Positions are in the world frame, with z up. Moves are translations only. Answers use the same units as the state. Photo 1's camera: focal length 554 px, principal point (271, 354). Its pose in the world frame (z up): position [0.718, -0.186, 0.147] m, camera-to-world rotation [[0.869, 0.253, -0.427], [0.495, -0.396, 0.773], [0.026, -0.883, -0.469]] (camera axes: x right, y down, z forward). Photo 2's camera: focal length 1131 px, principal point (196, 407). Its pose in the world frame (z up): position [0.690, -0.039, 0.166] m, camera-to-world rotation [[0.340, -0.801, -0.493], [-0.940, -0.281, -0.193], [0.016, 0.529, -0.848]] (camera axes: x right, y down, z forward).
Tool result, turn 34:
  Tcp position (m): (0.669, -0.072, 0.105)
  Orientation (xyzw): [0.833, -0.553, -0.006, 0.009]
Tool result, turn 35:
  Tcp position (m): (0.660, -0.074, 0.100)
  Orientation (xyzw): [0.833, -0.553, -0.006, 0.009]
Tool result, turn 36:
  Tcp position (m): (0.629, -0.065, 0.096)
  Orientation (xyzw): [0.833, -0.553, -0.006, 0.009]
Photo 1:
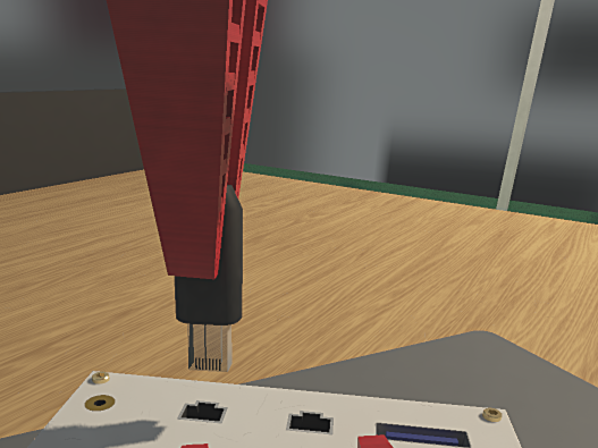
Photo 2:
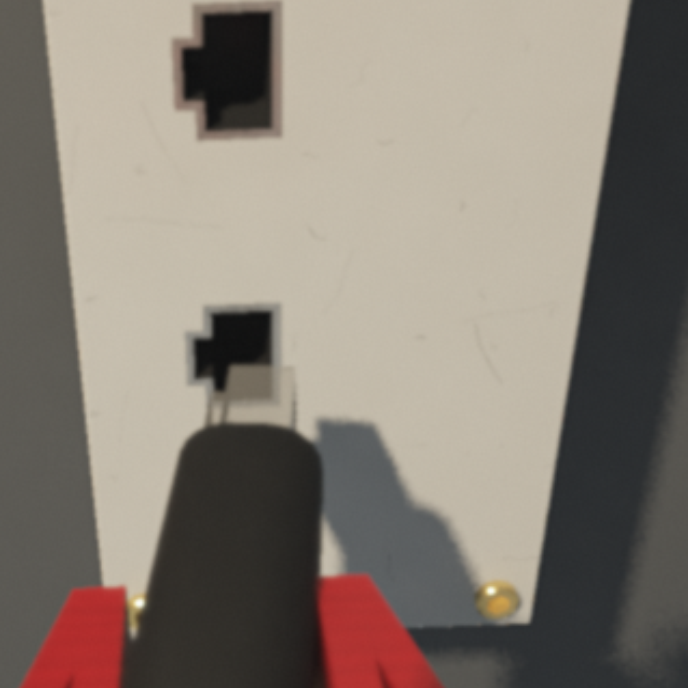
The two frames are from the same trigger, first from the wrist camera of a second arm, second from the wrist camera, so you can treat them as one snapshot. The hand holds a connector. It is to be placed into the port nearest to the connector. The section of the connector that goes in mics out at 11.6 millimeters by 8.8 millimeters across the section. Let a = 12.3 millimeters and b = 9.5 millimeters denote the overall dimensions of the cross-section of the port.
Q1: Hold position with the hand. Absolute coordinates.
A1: (0.629, -0.065, 0.096)

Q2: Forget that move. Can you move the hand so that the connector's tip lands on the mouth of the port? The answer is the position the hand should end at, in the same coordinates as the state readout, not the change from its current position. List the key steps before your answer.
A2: Now at (0.629, -0.065, 0.096)
Move by (-0.004, 0.000, -0.018)
x: 0.629 - 0.004 = 0.625
y: -0.065 + 0.000 = -0.065
z: 0.096 - 0.018 = 0.078
=> (0.625, -0.065, 0.078)

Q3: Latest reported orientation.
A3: [0.833, -0.553, -0.006, 0.009]

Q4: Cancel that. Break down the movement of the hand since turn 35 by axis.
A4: (-0.031, 0.009, -0.004)
